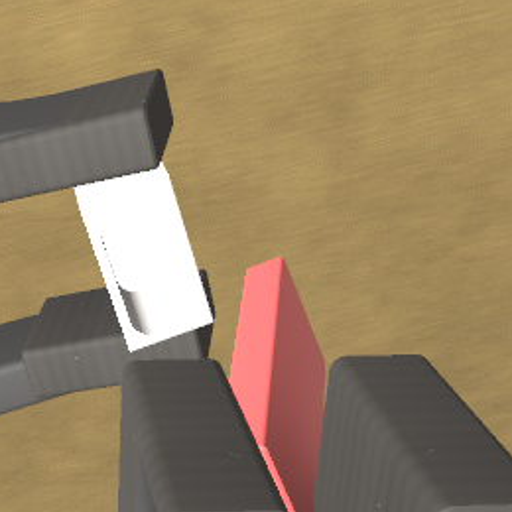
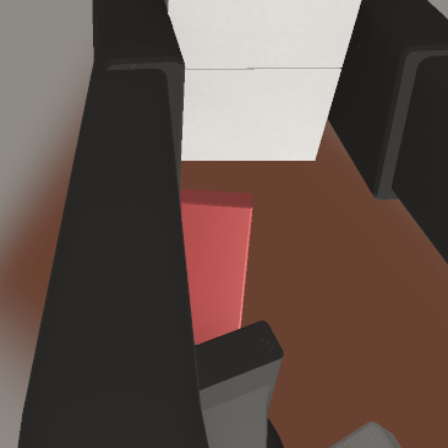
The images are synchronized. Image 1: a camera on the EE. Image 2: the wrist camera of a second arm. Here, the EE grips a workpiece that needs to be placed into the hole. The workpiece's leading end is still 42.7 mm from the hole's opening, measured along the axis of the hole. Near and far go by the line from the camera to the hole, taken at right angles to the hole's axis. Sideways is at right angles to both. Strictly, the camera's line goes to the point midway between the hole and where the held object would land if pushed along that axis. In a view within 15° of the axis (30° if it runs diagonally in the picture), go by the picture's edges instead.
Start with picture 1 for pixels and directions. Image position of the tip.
x=286, y=316
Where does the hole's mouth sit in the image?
x=148, y=267
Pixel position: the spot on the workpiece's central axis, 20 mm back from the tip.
x=280, y=388
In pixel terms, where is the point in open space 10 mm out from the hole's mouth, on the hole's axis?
x=156, y=287
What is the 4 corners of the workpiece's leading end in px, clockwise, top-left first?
x=244, y=268, x=283, y=254, x=326, y=363, x=289, y=375
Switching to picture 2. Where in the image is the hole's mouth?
x=231, y=128
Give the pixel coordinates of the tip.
x=216, y=197
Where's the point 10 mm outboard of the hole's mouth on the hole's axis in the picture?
x=226, y=162
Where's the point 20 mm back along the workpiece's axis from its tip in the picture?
x=211, y=259
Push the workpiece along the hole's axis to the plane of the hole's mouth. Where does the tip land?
x=234, y=71
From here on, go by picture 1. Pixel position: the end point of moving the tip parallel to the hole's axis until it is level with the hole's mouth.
x=228, y=224
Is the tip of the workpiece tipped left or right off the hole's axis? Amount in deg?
15 degrees right
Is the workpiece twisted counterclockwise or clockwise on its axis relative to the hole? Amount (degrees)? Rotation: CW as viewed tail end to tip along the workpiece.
6 degrees counterclockwise
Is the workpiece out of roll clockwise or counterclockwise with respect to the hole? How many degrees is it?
6 degrees counterclockwise
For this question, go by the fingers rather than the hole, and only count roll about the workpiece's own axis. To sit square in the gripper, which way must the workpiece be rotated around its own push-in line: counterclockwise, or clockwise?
It must be rotated clockwise, by 27 degrees.
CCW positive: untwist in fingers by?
-27°
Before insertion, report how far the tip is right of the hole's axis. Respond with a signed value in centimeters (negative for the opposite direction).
1.49
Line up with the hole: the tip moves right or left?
left
